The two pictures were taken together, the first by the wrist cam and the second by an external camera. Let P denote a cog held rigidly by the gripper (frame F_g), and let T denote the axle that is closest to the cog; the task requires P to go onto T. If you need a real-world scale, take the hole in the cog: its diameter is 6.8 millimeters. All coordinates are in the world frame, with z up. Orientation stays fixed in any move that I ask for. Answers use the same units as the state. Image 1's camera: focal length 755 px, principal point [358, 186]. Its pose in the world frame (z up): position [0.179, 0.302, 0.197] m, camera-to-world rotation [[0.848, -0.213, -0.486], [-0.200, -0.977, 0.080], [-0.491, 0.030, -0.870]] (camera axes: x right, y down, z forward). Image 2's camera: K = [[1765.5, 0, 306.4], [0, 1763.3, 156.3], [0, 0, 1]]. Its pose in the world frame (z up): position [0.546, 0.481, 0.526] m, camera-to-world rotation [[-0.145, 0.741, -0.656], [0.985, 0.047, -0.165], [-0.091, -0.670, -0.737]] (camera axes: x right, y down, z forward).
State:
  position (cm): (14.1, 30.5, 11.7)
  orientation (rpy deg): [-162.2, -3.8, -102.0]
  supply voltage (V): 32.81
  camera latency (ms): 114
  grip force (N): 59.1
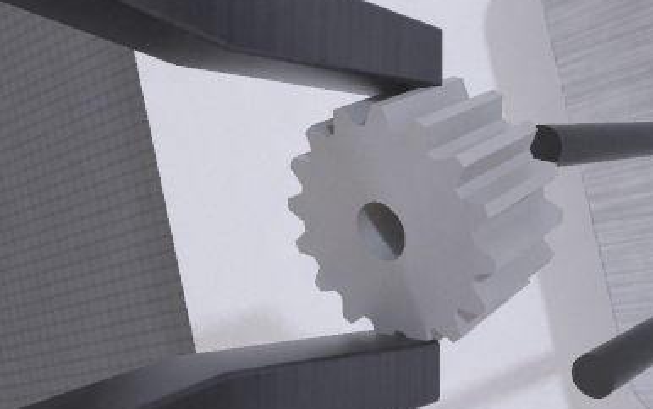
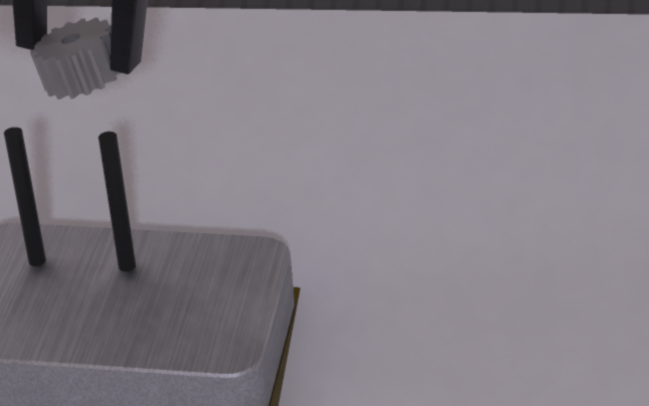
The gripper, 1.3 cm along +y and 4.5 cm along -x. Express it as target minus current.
(-4.5, 1.3, 0.0)
